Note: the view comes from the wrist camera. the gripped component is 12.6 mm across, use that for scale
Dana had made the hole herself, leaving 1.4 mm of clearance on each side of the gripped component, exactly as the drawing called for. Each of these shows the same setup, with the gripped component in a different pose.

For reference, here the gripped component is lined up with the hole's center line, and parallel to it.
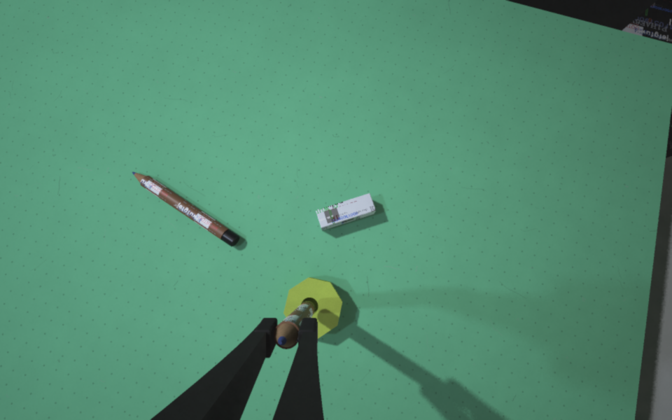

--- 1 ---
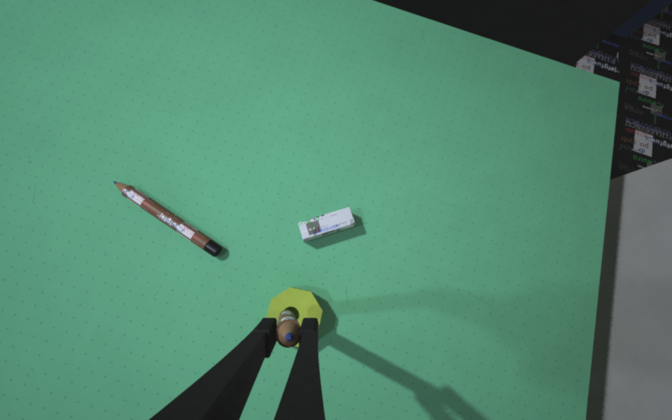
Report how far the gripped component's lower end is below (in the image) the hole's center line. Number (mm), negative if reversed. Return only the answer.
-1.2
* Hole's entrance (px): [290, 315]

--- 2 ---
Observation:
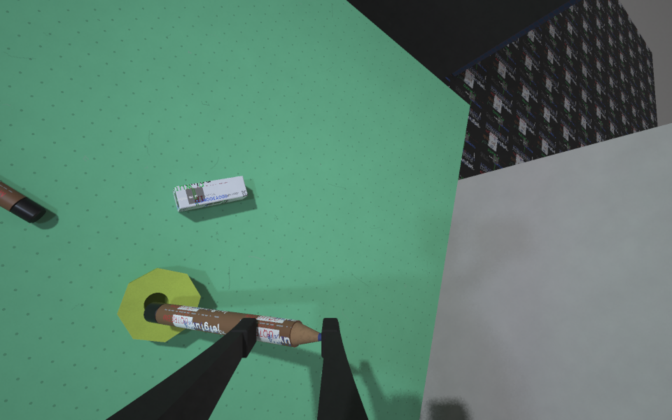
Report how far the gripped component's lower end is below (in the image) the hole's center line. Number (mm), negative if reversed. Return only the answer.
3.0
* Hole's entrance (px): [156, 303]

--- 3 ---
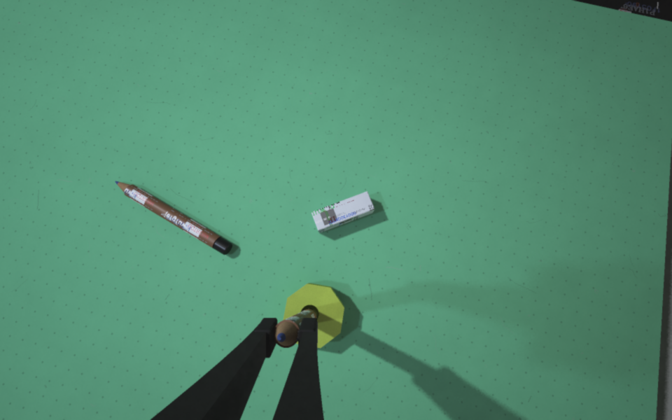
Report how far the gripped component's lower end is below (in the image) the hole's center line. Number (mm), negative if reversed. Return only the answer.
1.3
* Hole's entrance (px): [309, 314]

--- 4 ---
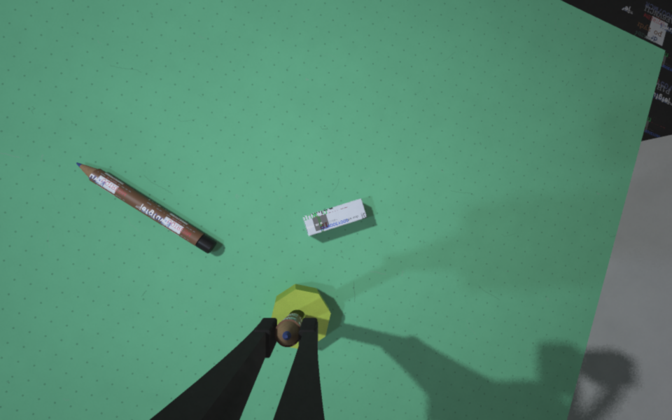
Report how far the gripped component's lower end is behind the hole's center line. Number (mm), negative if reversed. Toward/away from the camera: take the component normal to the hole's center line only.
-2.0
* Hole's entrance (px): [296, 318]

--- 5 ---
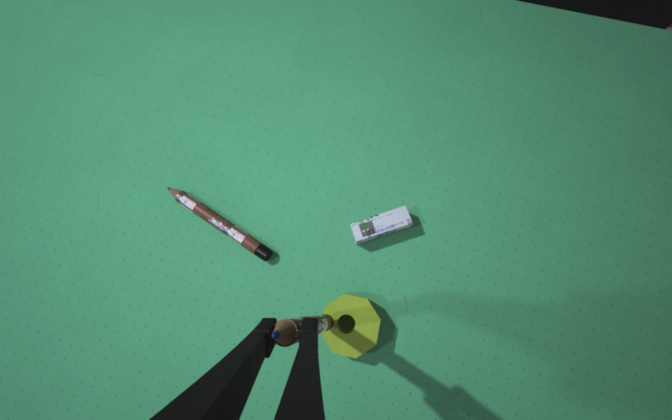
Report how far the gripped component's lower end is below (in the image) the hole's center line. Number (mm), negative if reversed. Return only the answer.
-2.5
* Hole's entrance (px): [346, 324]

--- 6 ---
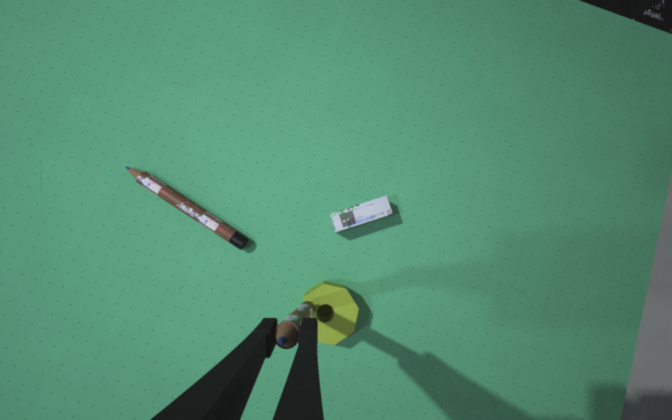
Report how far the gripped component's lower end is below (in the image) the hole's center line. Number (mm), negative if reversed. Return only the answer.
-6.6
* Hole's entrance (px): [325, 313]
